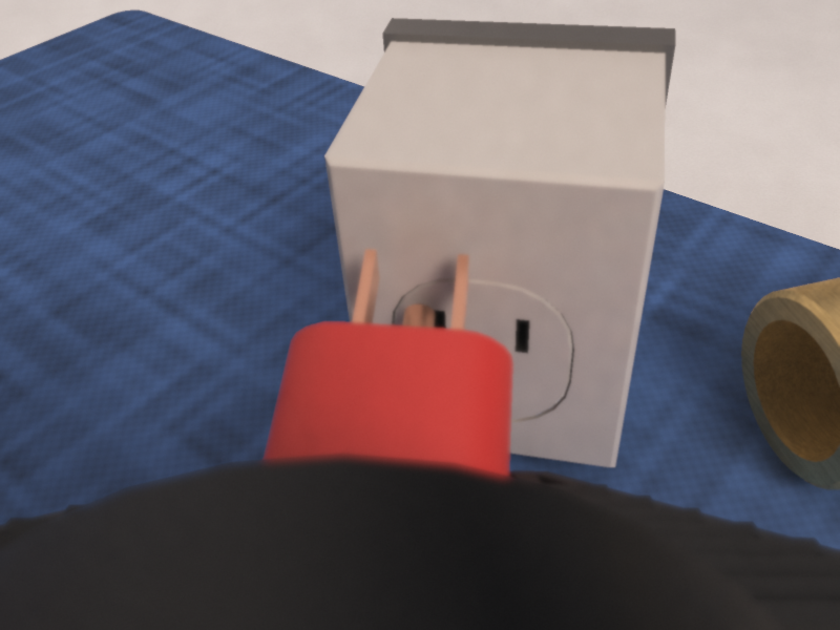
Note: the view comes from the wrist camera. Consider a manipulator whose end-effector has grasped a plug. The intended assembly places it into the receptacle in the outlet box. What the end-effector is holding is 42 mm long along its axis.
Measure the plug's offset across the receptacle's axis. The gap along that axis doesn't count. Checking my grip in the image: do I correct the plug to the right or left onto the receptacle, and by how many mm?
Right, 12 mm

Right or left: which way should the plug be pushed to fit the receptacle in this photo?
It should be pushed to the right.

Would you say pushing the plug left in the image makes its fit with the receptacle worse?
Yes

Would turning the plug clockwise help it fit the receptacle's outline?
No.

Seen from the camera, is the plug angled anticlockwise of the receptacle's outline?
No

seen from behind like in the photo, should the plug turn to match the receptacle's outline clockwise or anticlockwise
anticlockwise

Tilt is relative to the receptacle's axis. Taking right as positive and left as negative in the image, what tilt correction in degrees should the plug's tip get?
9°

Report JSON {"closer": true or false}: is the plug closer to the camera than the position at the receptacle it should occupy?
{"closer": true}

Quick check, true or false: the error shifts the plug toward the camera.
True

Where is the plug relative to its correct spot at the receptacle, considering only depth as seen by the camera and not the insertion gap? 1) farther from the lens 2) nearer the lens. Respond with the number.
2

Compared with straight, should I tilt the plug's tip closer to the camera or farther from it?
Farther from the camera.
